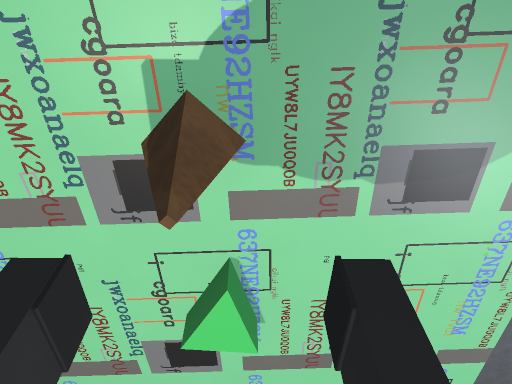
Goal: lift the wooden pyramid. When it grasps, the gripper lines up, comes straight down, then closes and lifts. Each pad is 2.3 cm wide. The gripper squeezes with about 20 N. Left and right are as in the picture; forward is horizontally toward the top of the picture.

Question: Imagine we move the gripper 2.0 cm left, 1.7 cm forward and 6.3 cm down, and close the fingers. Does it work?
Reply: No.

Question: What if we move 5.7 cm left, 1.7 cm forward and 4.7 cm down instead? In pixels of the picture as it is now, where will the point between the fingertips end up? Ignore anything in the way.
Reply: (50, 148)

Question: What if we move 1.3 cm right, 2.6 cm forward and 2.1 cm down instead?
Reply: (257, 159)

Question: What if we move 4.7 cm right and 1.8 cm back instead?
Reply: (373, 327)

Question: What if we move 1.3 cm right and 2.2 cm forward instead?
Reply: (255, 218)
